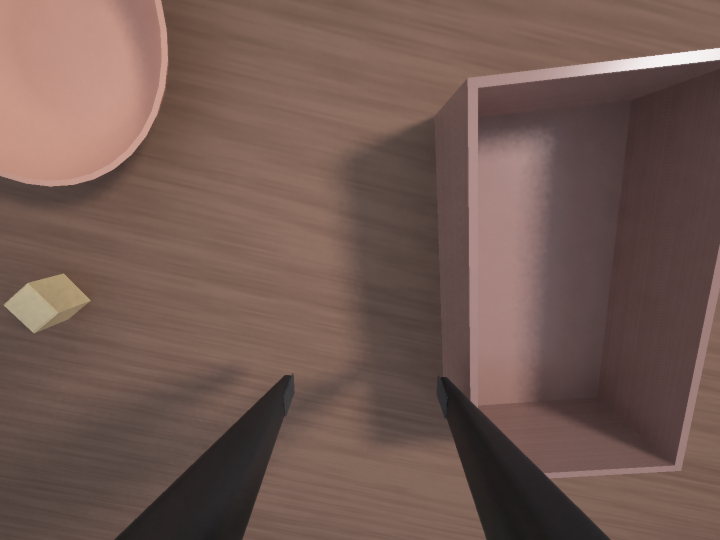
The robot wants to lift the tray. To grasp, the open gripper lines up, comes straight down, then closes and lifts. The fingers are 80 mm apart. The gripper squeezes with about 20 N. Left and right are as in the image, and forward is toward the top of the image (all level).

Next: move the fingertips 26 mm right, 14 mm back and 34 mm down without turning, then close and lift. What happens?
It's held firmly, and lifts cleanly.

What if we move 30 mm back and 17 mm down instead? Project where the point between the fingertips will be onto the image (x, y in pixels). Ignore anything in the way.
(365, 407)

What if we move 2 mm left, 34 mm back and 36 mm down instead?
(362, 394)

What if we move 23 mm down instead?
(365, 361)
